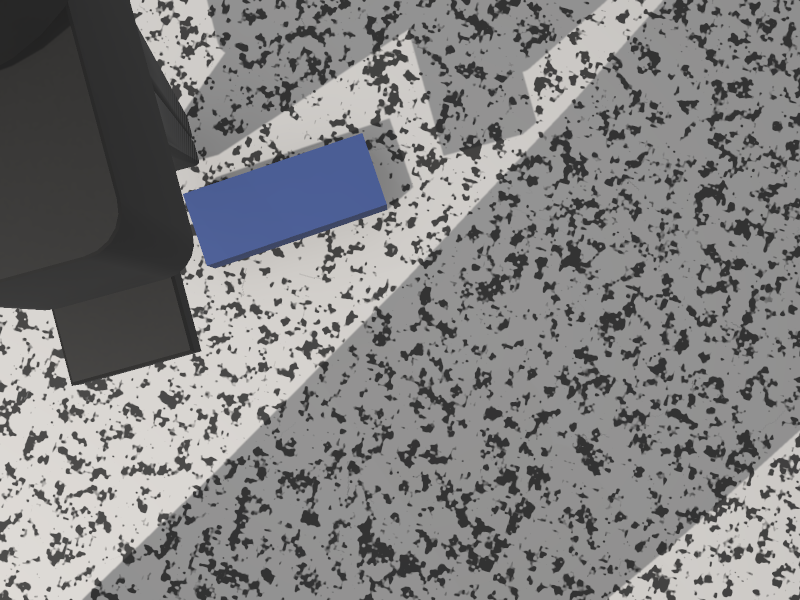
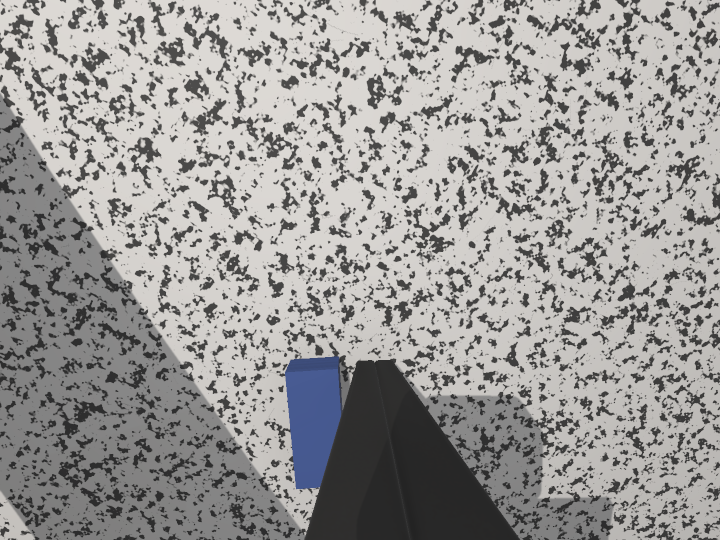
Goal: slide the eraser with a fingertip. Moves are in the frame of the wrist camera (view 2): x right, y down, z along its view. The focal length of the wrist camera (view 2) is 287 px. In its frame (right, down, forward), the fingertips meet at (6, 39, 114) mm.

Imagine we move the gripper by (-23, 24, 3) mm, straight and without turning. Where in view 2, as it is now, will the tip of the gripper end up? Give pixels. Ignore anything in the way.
(317, 423)

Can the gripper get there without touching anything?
No

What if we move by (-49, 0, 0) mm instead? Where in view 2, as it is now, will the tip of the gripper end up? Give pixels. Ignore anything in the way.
(251, 367)

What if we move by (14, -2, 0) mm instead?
(411, 363)

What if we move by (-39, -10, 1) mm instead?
(277, 341)
